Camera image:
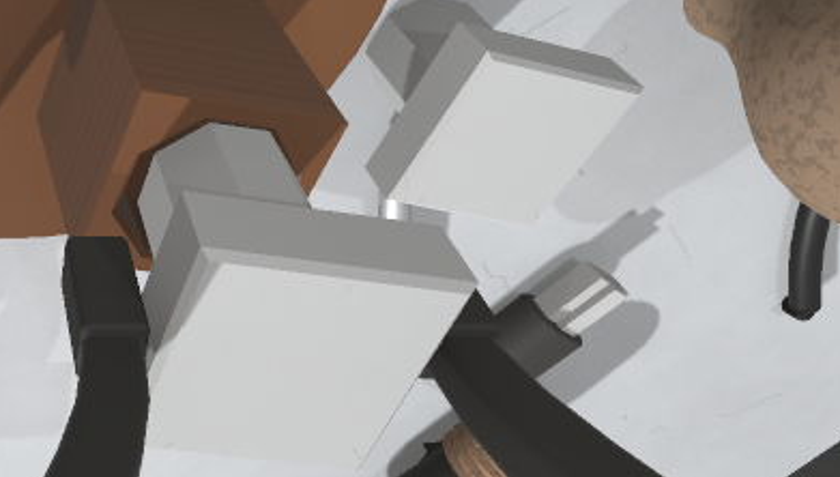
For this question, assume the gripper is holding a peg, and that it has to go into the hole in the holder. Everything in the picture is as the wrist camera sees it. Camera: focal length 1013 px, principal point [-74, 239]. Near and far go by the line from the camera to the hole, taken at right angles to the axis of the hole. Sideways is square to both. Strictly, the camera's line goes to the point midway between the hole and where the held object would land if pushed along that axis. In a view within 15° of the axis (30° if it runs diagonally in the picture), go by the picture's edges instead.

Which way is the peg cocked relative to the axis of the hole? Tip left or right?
right

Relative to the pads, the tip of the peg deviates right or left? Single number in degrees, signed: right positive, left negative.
0

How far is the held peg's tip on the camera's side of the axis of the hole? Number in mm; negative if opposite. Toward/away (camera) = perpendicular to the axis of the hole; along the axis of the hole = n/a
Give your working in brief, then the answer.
Tip at [213, 184], hole at [205, 196]
Gap along the axis ≈ 0.8 mm
Pushed straight in, it lands at [212, 181]
Its miss has a component of 11.0 px closer to the camera
Scale that way ≈ 5.26 px/mm
Offset = 11.0 / 5.26 = 2.1 mm
Final answer: 2.1

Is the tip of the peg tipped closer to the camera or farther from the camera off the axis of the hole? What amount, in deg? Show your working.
Tip at [213, 184]
30 mm back along its center line: [270, 326]
If it were straight, that would be at [283, 332]
The difference has a component of 9.4 px closer to the camera
At about 5.59 px/mm, that's 9.4 / 5.59 = 1.7 mm
Its back end leans asin(1.7 / 30) = 3° that way, so its tip points farther from the camera
Final answer: farther, 3 degrees
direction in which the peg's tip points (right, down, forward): [0.00, -0.61, 0.79]
